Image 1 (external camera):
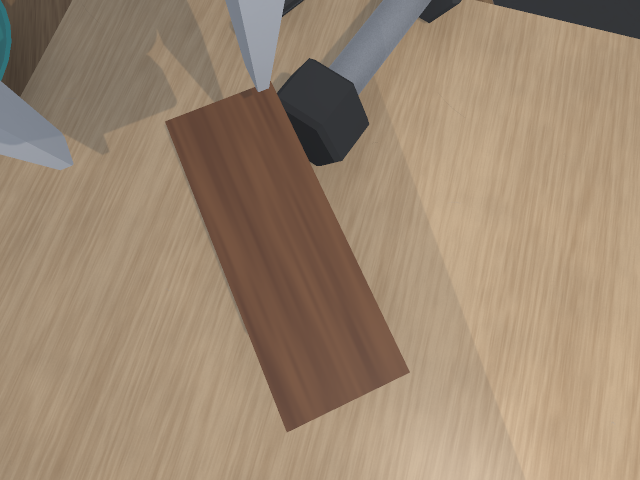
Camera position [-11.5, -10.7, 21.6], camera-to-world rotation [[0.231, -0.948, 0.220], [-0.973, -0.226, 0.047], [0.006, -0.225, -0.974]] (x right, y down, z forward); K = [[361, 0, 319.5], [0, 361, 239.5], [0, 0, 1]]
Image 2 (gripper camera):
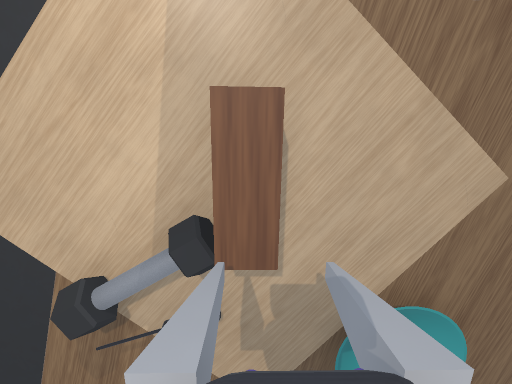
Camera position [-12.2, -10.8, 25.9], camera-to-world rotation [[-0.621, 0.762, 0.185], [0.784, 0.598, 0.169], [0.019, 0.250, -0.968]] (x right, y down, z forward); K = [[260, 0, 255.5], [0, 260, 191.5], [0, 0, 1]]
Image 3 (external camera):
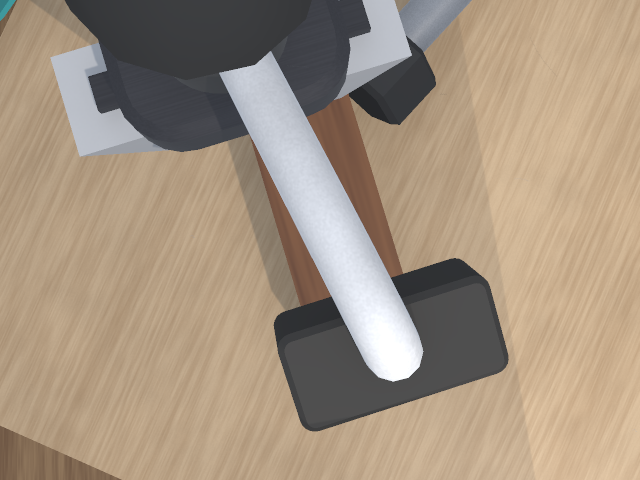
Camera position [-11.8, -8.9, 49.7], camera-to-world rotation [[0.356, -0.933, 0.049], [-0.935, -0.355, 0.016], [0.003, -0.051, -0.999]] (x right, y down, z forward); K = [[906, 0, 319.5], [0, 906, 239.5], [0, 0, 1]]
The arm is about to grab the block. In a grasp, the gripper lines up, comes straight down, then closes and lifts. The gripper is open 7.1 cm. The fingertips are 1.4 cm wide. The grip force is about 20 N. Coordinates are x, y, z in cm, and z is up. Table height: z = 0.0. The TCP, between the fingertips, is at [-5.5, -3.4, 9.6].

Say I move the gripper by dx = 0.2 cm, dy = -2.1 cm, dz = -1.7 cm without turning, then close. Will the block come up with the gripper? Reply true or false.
false

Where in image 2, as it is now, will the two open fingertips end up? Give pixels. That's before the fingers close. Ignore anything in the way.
[203, 244] and [297, 244]

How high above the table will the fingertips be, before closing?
7.9 cm

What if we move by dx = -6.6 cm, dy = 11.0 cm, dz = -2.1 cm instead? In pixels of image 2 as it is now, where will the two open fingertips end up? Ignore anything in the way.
[387, 272] and [474, 272]

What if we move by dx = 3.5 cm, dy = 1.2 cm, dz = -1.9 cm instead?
[212, 296] and [301, 295]
